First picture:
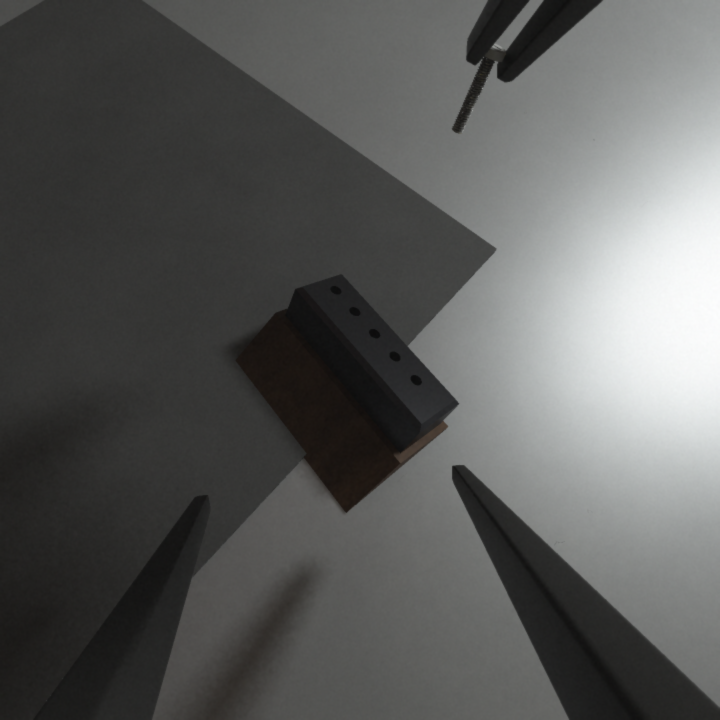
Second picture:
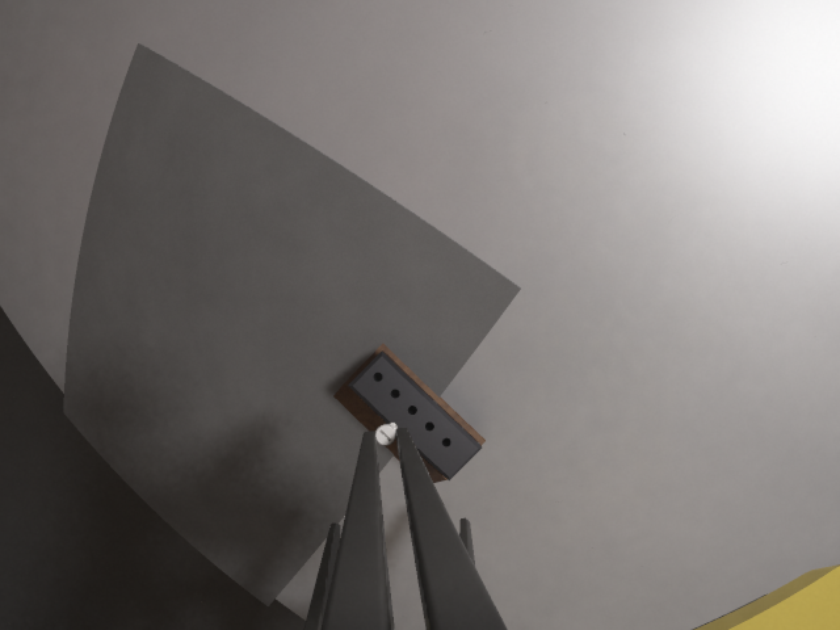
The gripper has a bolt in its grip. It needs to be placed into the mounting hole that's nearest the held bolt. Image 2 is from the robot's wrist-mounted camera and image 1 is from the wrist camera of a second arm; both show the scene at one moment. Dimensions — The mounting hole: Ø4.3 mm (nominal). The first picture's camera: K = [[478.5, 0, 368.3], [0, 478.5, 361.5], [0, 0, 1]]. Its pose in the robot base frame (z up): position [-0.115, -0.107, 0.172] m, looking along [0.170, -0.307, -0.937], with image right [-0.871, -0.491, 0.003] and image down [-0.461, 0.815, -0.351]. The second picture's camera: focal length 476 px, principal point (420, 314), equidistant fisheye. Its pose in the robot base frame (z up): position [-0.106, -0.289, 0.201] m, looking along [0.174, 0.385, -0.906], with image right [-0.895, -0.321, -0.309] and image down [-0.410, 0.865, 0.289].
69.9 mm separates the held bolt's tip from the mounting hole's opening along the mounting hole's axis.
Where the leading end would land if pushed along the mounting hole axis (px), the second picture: (396, 400)
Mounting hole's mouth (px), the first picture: (354, 311)
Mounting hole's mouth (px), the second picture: (395, 393)
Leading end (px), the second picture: (392, 426)
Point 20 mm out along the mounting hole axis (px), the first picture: (376, 270)
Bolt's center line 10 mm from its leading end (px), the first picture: (475, 88)
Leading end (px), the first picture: (456, 131)
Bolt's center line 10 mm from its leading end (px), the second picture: (388, 431)

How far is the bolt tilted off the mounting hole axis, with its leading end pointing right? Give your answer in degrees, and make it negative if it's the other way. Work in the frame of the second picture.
4

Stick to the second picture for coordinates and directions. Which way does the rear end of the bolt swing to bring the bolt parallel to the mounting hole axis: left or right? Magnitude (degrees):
Right, 4°
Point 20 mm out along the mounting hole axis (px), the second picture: (394, 398)
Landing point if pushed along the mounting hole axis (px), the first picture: (355, 318)

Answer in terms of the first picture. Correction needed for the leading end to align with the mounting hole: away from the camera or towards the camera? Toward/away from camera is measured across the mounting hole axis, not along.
Away

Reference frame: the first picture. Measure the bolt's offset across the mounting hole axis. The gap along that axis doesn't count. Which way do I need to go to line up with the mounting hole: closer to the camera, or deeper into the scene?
Deeper into the scene.

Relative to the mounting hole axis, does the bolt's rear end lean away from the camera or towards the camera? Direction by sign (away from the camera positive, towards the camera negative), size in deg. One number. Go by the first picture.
1
